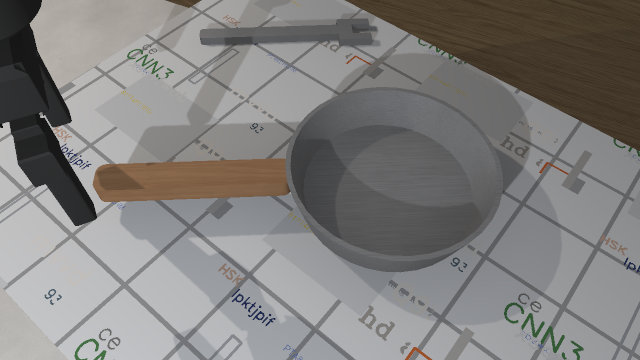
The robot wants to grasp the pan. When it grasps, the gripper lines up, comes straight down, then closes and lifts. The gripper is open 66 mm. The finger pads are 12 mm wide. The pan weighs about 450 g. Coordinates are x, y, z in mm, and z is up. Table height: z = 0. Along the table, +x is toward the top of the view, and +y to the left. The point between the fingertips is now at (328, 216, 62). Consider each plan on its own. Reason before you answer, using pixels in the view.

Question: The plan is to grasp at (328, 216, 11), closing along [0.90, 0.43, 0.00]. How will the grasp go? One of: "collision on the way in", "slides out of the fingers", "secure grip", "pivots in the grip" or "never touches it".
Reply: Open fingertips: (89, 173) and (109, 247)
Their height above the table: 11 mm
Way in: clear.
The fingers overlap it by 19 mm from their tips.
They meet a corner or a slope.
That's too steep for friction to hold.
Answer: slides out of the fingers

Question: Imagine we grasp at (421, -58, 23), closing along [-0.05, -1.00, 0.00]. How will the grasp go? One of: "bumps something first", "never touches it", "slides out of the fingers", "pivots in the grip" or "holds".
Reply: Open fingertips: (435, 103) and (519, 107)
Their height above the table: 23 mm
Way in: a finger hits the pan at (428, 97).
Answer: bumps something first
